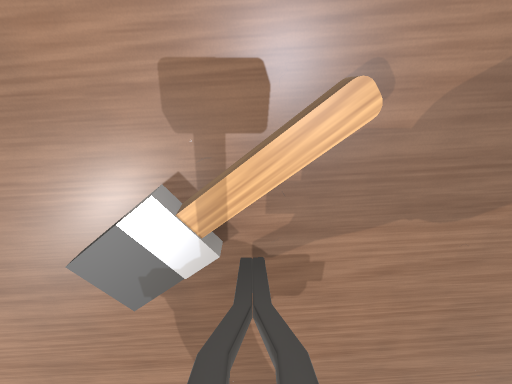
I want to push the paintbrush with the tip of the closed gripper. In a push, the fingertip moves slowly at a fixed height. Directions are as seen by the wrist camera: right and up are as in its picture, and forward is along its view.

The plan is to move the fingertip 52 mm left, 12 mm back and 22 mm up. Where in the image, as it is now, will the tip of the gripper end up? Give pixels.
(151, 229)

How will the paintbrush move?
It slides, and turns clockwise by about 20° (seen from above).
